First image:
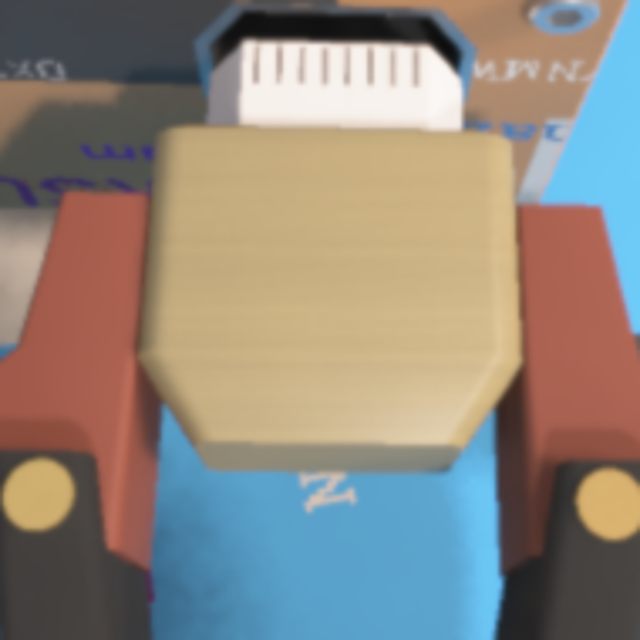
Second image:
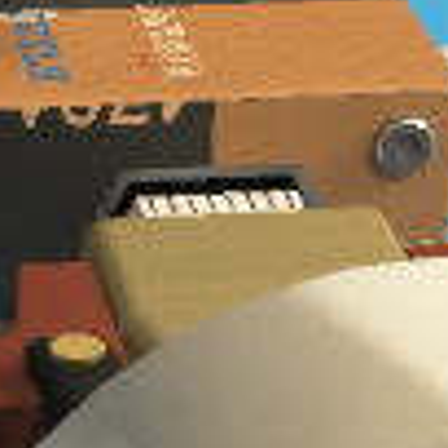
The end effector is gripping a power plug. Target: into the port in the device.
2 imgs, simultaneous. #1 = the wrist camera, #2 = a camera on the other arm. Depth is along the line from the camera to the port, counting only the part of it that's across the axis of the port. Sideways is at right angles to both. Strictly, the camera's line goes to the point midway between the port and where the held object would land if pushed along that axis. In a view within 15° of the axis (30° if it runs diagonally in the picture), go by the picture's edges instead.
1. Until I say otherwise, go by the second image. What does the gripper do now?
It's lined up and straight, so push it straight in.

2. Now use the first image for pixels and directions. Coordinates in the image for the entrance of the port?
(336, 56)

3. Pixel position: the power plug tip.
(335, 82)

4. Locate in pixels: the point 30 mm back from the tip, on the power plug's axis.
(329, 428)

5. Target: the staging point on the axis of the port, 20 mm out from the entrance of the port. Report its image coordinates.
(331, 273)

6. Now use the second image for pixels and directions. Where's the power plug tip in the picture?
(213, 263)

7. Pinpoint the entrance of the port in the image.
(207, 251)

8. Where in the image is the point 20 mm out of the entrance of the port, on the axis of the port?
(250, 348)

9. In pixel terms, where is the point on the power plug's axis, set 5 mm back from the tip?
(223, 286)

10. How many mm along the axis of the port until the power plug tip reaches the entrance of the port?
2.6 mm

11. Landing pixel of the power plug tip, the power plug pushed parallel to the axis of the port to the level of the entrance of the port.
(207, 251)

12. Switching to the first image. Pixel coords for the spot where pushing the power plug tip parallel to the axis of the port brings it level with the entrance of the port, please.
(336, 56)
